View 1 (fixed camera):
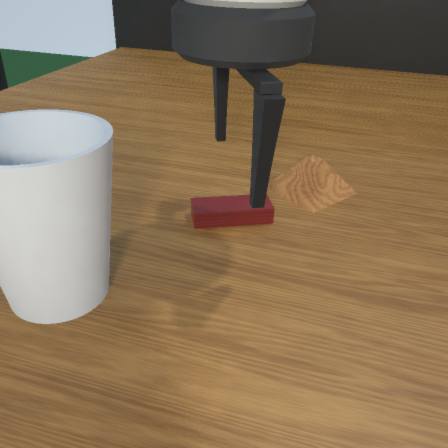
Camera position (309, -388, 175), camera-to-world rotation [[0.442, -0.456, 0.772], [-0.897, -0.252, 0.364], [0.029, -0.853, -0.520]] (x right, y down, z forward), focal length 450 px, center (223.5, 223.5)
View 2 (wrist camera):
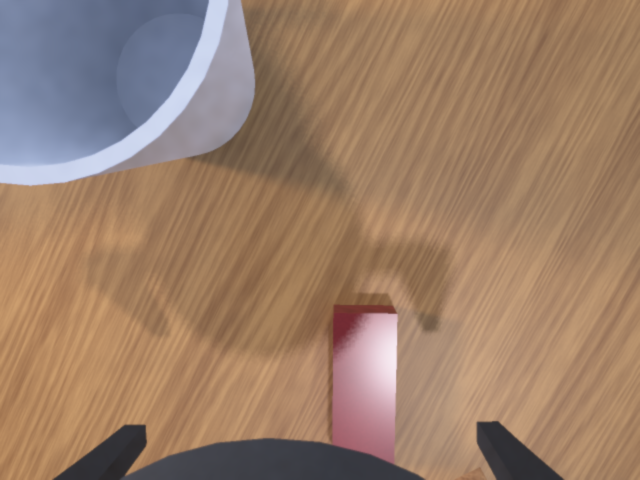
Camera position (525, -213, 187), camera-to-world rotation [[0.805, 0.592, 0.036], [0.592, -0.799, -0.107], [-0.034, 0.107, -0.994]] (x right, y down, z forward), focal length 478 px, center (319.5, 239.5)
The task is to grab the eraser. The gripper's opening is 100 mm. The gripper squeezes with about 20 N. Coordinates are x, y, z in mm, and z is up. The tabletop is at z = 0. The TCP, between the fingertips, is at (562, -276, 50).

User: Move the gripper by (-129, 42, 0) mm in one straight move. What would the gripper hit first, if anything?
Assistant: The cup

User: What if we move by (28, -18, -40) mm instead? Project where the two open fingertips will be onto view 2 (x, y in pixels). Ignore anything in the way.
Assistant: (219, 456) and (474, 455)
